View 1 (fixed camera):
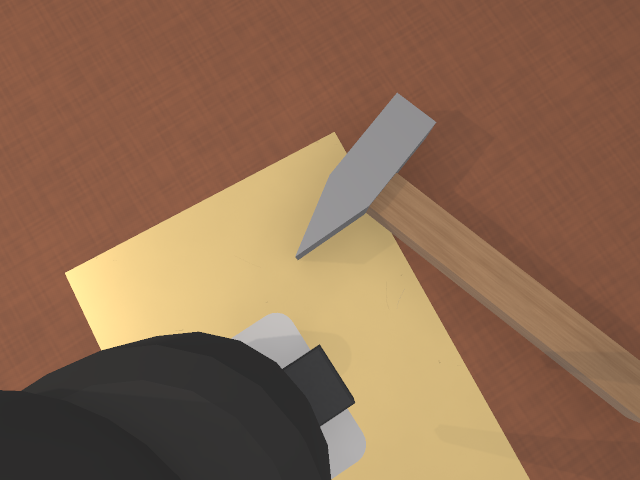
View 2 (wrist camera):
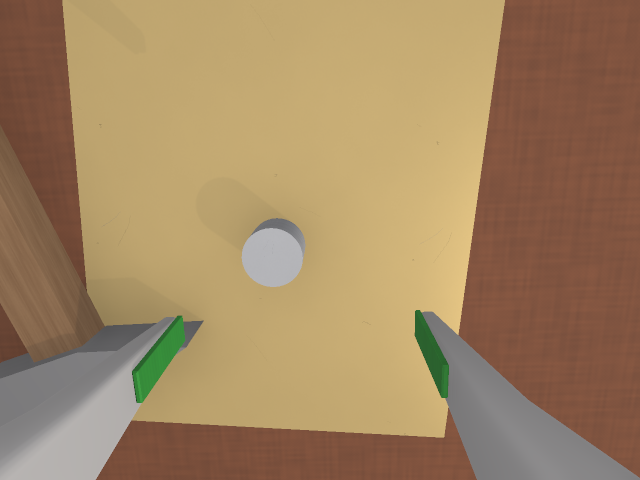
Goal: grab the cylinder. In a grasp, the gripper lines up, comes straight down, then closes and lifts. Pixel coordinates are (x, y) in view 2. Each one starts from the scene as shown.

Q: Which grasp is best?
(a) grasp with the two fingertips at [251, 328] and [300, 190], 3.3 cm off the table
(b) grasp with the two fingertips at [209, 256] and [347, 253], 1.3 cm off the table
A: (b)

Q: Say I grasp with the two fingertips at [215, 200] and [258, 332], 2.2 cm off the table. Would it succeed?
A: No.

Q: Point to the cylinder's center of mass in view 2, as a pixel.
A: [275, 251]
